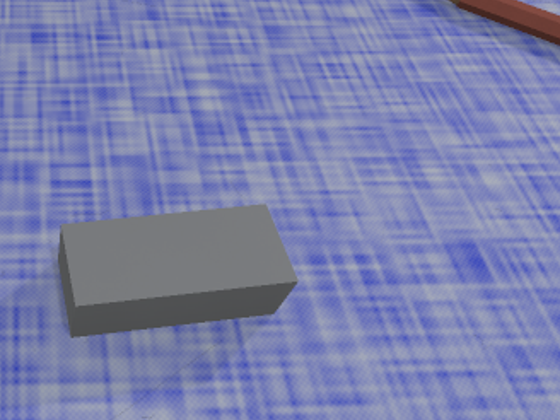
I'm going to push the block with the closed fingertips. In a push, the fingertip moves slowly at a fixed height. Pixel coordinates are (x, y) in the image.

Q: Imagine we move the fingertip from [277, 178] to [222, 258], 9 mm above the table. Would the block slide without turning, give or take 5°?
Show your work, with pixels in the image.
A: In the image, it goes mostly down.
The center of mass is at [169, 270].
The push's line passes right of the center of mass.
Pushing down, right of the center of mass, turns it clockwise.
Answer: No
